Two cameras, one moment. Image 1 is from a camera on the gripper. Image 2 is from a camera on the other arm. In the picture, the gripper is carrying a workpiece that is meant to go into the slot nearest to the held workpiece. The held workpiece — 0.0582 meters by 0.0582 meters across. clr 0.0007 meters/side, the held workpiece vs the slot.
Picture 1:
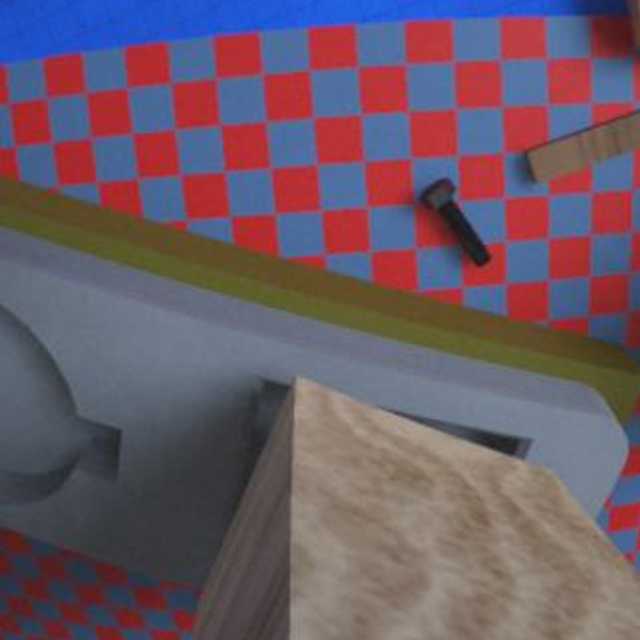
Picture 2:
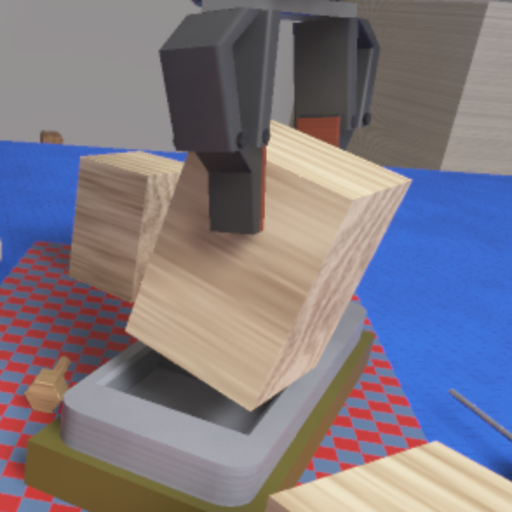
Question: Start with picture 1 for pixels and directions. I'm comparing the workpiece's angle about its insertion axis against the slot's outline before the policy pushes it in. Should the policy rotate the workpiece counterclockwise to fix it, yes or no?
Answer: Yes.
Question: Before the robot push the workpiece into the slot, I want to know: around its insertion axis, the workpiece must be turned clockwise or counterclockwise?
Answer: Counterclockwise
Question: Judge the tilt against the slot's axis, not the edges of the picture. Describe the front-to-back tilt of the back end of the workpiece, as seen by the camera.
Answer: Leaning toward the camera
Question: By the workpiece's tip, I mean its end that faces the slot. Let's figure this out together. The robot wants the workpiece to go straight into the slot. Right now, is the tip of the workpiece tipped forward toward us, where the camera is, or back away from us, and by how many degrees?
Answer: Back away from us, 11.0 degrees.
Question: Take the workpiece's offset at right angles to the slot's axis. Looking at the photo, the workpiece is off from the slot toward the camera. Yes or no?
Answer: Yes
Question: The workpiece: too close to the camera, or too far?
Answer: Too close
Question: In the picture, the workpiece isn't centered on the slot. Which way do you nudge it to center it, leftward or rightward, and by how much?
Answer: Leftward, 2.3 mm
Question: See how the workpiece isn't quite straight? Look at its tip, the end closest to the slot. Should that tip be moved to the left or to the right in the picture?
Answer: Right
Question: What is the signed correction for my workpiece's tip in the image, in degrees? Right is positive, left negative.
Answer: 4.6°
